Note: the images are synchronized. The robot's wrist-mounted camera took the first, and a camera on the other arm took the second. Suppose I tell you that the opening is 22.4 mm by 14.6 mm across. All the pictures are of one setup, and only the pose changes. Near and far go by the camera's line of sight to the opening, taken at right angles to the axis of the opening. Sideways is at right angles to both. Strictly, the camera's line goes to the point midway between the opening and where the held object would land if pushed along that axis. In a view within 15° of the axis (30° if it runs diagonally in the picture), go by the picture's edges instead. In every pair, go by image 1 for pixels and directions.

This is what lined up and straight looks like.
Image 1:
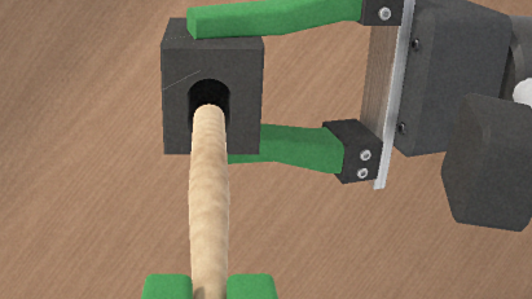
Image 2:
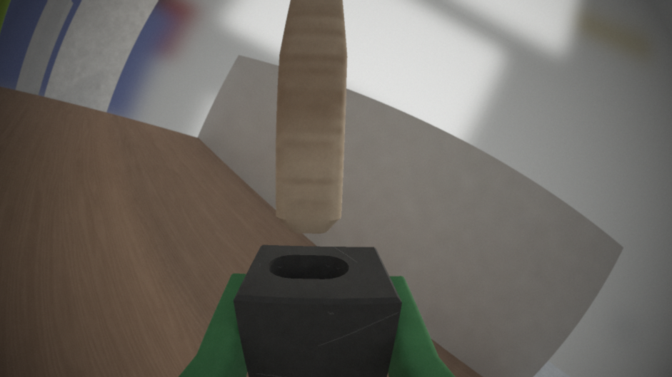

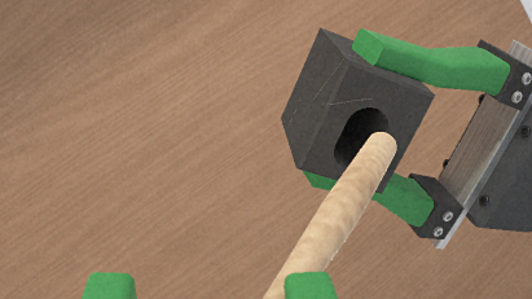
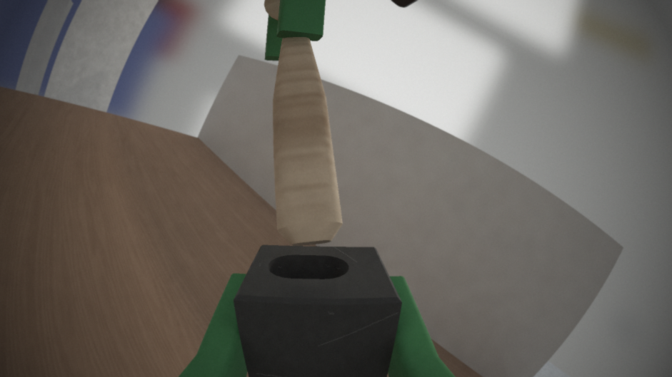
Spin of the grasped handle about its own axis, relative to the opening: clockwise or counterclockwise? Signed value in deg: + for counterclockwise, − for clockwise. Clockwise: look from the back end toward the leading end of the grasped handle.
-1
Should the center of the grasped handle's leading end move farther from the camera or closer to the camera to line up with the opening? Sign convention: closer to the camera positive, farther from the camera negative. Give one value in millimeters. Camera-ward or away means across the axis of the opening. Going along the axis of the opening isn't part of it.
2.0
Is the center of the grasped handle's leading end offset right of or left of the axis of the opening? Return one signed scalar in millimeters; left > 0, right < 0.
-2.5
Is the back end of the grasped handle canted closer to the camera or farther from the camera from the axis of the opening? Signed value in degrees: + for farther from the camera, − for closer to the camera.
-22
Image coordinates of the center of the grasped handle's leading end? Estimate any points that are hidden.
[378, 151]
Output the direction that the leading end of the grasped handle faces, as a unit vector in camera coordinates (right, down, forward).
[0.47, -0.33, 0.82]

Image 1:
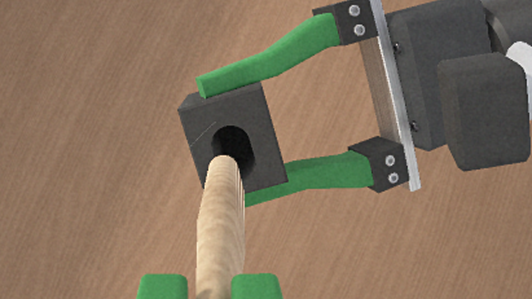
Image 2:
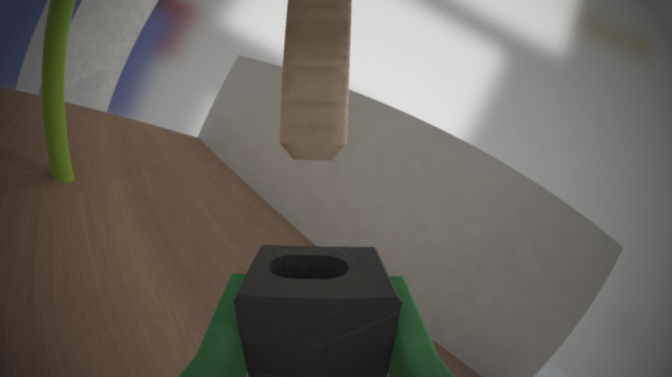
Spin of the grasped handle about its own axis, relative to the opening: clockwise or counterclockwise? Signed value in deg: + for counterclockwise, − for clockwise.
-3
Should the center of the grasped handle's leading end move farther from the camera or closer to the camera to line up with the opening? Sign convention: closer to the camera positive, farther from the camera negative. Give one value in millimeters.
-0.1
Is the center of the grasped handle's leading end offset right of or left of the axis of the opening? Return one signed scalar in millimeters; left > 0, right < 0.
1.8
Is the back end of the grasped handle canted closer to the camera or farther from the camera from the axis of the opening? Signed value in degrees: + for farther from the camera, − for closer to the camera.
0
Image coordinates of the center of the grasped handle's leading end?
[226, 177]
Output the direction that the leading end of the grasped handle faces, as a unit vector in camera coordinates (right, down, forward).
[0.00, -0.22, 0.97]

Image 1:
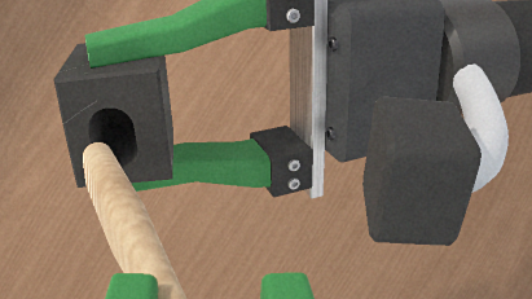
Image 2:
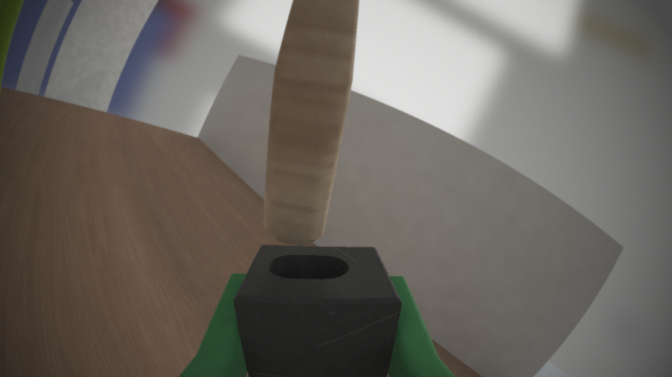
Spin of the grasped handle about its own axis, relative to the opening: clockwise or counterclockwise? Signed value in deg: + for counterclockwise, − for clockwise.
-4
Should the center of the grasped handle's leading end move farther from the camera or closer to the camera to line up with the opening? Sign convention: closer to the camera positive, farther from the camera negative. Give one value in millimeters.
6.3
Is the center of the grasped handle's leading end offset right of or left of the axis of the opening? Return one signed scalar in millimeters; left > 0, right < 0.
3.0
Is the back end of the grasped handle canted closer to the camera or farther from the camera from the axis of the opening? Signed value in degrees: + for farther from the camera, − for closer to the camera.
-14
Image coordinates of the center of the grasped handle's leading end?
[96, 164]
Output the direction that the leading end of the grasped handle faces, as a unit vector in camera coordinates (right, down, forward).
[-0.42, -0.28, 0.86]

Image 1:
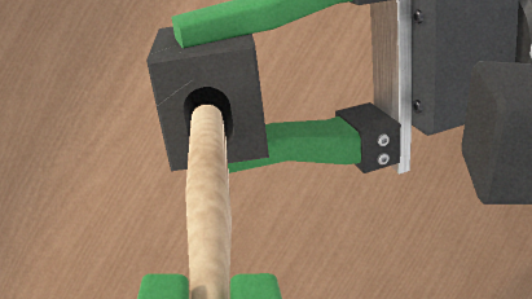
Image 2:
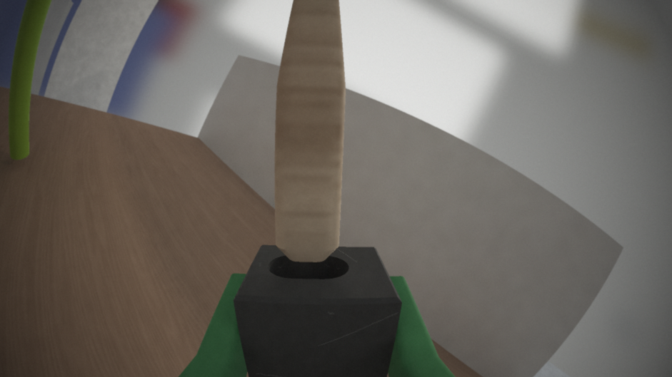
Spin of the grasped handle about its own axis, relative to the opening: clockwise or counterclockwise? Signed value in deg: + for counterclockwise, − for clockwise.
0
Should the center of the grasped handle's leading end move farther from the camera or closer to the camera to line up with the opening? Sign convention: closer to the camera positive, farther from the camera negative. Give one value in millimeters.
0.3
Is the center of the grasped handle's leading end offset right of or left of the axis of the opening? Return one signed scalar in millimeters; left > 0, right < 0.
-0.1
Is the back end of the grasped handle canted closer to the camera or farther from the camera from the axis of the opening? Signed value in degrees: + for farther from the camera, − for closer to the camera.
0
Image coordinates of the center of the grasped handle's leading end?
[209, 125]
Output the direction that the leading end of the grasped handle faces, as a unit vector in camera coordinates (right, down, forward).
[-0.05, -0.44, 0.90]
